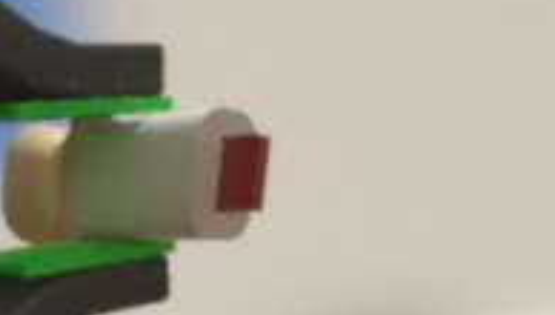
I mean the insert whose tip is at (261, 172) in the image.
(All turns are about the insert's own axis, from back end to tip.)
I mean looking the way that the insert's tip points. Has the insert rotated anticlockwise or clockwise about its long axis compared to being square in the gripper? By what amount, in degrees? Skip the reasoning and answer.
11.1° anticlockwise

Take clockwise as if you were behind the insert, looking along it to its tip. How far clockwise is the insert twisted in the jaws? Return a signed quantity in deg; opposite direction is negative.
-11.1

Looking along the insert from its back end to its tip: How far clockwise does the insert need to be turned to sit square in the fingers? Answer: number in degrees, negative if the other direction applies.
11.1

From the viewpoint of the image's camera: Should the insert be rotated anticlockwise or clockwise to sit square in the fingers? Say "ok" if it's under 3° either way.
anticlockwise
